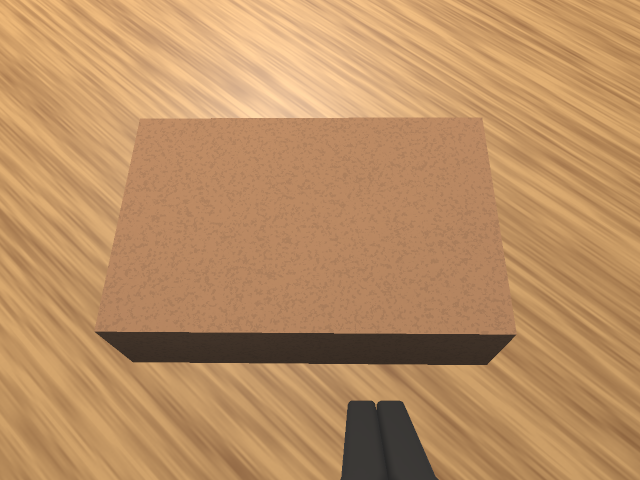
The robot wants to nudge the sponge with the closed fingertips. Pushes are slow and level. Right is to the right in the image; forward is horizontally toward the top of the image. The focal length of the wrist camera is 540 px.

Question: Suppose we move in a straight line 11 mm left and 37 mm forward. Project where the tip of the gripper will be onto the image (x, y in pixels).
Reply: (329, 291)

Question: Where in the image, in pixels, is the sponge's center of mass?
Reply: (308, 238)

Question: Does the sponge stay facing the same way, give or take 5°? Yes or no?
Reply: Yes

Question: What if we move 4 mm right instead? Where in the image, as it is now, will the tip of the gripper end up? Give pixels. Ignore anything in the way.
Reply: (392, 437)
